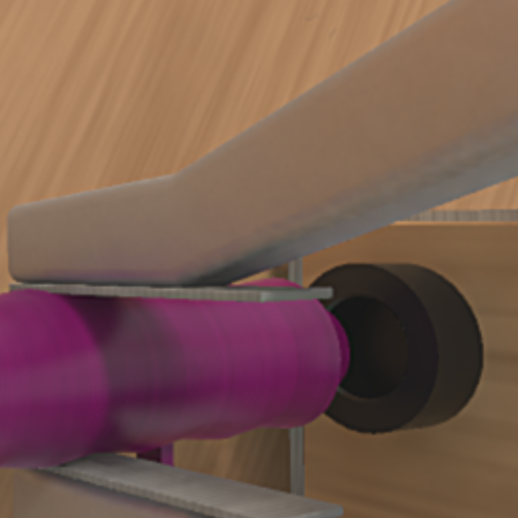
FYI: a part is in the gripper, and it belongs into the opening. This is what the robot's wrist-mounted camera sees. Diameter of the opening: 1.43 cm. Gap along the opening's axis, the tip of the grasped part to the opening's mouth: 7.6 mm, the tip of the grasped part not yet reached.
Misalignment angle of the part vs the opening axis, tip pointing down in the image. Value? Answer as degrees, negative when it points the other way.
-1.3
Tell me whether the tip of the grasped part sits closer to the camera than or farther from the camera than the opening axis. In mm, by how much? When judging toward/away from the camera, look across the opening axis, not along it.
2.0 mm farther
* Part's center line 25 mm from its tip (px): (183, 361)
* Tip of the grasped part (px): (312, 348)
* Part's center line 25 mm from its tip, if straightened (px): (181, 357)
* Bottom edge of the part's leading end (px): (318, 392)
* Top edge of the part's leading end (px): (306, 305)
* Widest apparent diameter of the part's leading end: 88 px
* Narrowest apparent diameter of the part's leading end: 69 px
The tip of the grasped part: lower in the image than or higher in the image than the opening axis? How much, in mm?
0.3 mm higher
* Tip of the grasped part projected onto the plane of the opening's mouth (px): (347, 346)
